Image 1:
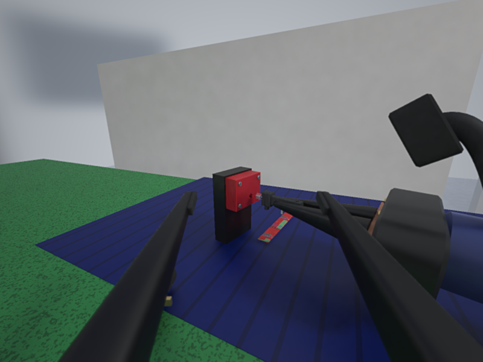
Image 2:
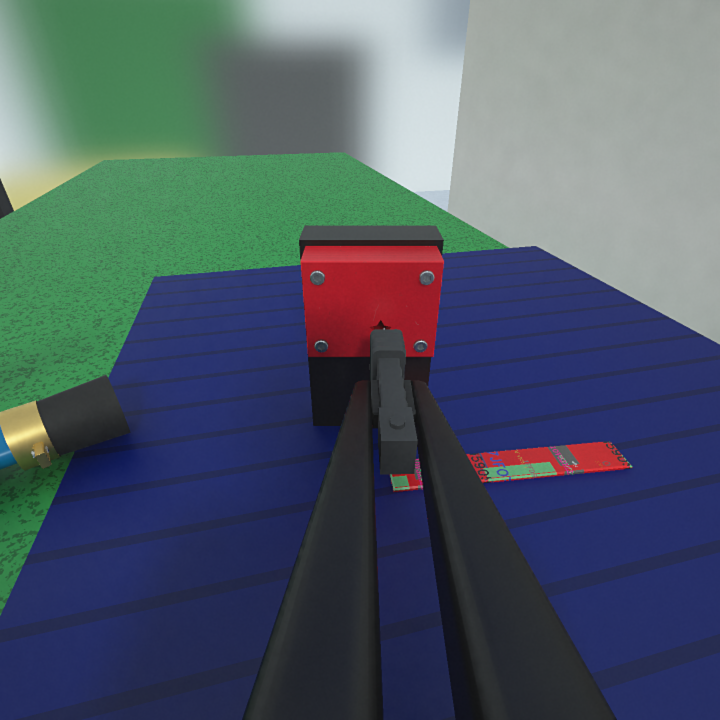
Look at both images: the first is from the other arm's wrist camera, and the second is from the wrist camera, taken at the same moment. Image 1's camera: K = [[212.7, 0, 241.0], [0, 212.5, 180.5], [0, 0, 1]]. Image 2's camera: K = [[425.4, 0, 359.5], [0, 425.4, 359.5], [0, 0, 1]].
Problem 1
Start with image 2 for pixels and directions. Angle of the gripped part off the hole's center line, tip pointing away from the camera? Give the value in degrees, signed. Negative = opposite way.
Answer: -1
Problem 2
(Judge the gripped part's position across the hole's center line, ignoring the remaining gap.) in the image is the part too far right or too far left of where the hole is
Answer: too far right
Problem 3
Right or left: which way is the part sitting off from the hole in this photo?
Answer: right
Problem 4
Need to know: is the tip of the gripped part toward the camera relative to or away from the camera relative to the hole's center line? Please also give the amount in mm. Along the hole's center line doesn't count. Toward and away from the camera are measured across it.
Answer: Toward, 1.9 mm
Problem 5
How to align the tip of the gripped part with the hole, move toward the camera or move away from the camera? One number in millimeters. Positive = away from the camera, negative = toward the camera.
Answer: 1.9
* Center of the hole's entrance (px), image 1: [250, 195]
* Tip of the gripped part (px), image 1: [256, 195]
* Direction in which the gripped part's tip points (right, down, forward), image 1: [-0.78, -0.18, 0.60]
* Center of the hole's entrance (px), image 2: [380, 330]
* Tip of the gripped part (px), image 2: [383, 337]
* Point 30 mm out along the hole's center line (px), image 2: [384, 377]
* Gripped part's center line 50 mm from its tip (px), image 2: [395, 438]
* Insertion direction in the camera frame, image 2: [0.00, -0.54, 0.84]
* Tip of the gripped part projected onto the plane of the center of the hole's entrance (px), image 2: [382, 325]
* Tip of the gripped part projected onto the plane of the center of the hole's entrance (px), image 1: [251, 194]
